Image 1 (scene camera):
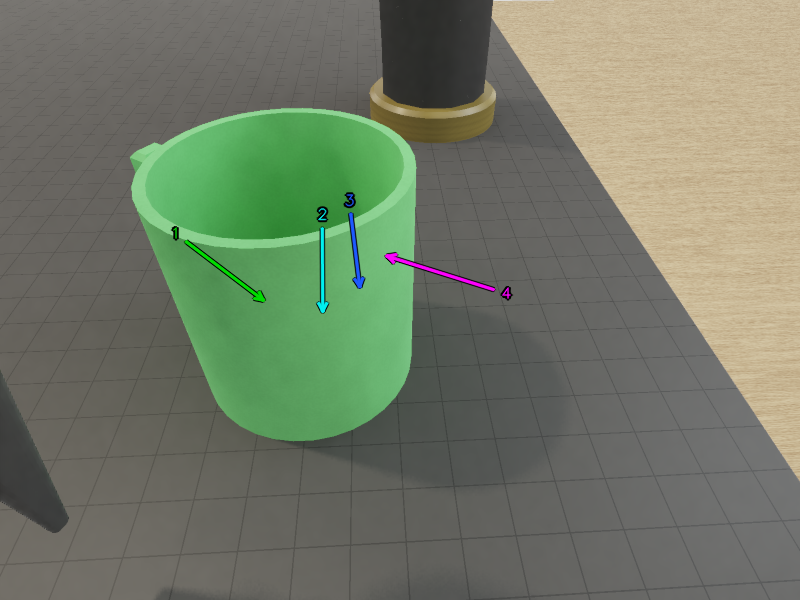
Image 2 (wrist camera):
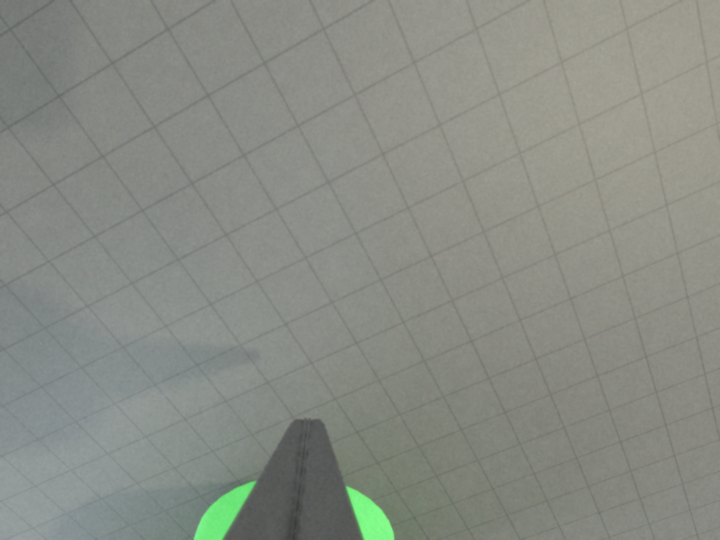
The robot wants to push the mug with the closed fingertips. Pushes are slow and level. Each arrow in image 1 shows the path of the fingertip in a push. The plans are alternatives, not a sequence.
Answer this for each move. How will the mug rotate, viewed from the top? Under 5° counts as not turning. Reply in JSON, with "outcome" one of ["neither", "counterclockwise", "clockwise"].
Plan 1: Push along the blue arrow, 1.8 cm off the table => {"outcome": "clockwise"}
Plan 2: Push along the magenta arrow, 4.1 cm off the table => {"outcome": "counterclockwise"}
